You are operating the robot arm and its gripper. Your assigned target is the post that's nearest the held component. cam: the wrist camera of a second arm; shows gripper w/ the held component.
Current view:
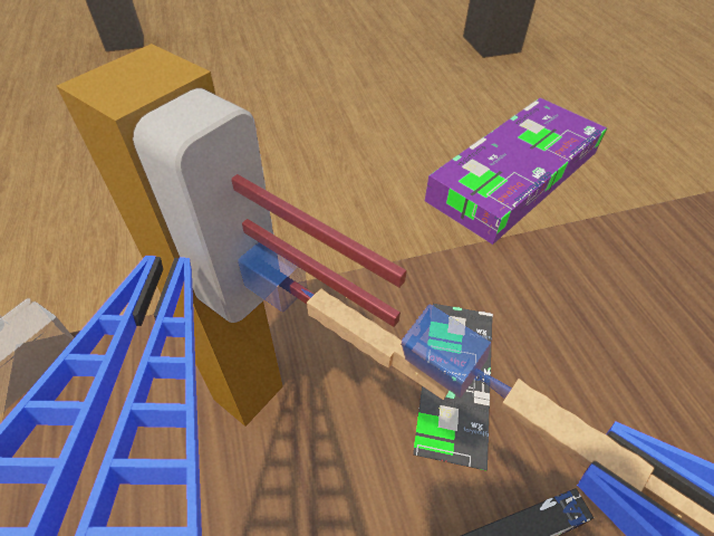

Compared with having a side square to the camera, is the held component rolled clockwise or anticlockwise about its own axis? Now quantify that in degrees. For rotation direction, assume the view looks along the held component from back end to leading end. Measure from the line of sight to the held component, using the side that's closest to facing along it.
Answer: Clockwise, 15 deg

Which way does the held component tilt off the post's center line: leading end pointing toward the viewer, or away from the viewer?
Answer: Away

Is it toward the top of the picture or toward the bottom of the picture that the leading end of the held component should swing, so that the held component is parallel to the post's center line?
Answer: Down

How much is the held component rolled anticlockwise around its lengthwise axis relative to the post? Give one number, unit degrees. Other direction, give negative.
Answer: 15

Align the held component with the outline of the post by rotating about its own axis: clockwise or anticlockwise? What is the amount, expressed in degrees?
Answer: Clockwise, 15 deg

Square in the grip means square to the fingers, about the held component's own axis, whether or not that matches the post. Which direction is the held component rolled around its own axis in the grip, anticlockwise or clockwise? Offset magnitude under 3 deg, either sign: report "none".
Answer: Anticlockwise

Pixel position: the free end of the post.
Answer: [397, 319]

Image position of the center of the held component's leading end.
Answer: [416, 332]

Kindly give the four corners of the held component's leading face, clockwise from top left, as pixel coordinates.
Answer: [429, 302], [431, 323], [404, 359], [399, 341]

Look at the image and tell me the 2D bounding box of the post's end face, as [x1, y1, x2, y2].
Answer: [393, 311, 400, 328]

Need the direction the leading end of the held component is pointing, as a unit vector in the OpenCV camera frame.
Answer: [-0.77, -0.49, 0.41]

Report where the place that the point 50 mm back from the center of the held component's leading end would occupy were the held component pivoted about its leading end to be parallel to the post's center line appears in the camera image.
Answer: [590, 440]

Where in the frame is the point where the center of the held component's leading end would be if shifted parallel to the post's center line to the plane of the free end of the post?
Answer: [396, 319]
